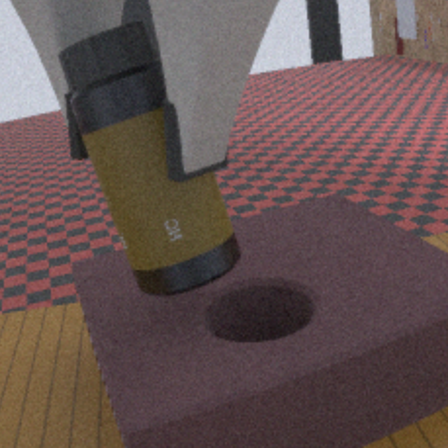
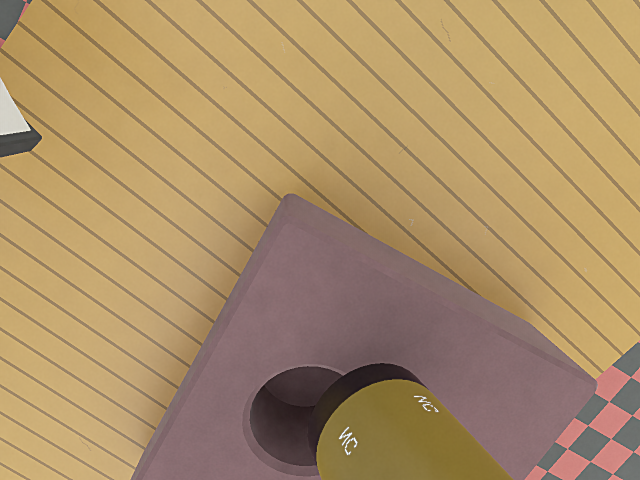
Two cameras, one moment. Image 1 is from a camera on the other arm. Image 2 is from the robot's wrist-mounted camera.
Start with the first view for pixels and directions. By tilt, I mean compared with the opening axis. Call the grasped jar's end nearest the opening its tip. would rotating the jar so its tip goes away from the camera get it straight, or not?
yes

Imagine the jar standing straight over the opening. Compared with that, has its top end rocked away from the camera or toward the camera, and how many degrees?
Away from the camera, 9.6 degrees.

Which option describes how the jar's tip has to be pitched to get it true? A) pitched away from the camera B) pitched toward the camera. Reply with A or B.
A

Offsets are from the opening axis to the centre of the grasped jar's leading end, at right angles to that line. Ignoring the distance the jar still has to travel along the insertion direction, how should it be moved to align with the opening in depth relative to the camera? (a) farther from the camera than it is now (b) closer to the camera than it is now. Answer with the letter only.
b

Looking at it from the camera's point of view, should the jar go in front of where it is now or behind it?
front

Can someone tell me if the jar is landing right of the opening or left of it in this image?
It's landing left of it.

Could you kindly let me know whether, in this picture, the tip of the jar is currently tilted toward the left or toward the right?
The tip is tilted toward the right.

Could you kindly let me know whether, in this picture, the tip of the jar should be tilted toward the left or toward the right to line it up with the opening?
The tip should be tilted toward the left.
